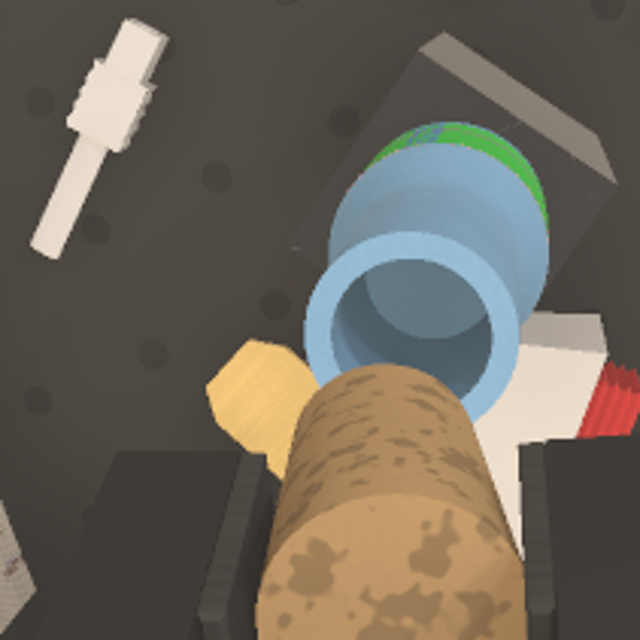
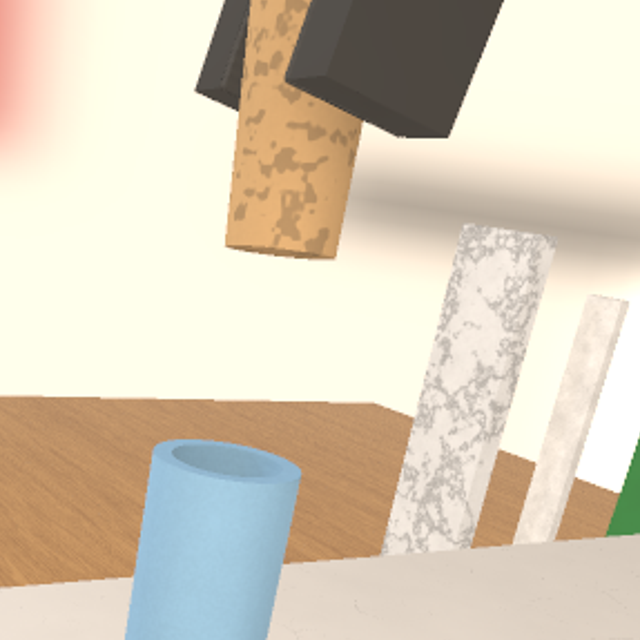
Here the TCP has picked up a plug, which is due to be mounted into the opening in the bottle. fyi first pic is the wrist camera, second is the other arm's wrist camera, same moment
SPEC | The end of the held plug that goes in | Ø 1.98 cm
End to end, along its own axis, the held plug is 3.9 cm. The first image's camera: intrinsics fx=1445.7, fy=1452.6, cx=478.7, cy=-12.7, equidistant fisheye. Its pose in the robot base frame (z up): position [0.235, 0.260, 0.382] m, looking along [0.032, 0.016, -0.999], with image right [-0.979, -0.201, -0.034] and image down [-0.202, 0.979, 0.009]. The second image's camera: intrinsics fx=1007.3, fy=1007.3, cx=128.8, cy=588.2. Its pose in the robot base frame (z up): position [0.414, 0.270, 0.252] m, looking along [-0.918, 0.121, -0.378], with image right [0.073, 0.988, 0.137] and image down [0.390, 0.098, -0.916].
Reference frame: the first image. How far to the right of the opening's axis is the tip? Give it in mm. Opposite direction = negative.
1

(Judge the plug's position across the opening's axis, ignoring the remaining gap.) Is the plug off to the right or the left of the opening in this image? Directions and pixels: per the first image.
The right

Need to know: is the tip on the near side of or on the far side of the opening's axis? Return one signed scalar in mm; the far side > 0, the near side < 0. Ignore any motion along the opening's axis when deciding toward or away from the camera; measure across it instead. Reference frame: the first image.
3

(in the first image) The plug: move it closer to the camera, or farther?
Closer

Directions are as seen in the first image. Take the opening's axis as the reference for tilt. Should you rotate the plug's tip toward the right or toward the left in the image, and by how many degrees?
Toward the right, 6.8°

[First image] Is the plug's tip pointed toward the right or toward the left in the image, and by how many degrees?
Toward the left, 6.8°
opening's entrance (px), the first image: [411, 337]
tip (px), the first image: [384, 451]
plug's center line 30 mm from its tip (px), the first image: [392, 574]
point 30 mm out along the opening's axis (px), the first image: [388, 408]
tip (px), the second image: [279, 252]
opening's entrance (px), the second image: [227, 460]
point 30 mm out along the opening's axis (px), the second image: [258, 287]
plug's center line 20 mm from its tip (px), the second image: [299, 123]
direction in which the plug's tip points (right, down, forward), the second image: [-0.12, 0.96, 0.27]
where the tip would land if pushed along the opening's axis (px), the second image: [241, 460]
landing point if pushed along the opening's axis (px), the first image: [412, 359]
